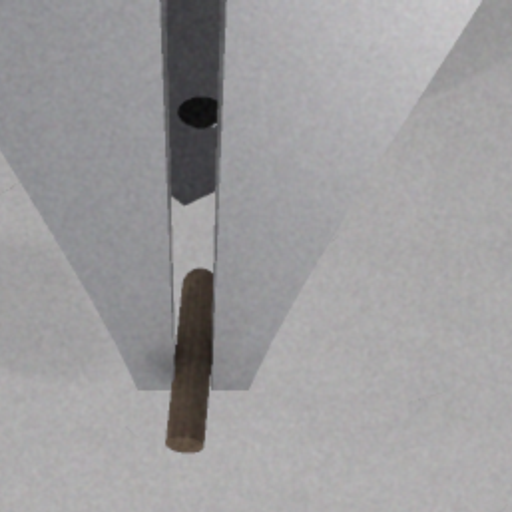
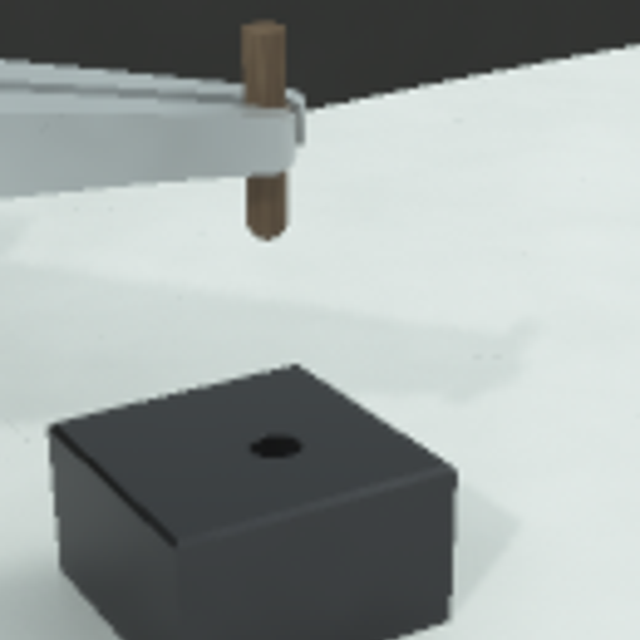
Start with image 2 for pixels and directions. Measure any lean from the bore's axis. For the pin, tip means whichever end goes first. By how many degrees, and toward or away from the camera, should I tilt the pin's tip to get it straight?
5 degrees, toward the camera.

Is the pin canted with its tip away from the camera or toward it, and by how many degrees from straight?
Tip away from the camera, 5°

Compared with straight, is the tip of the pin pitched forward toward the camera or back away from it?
The tip is pitched back away from the camera.
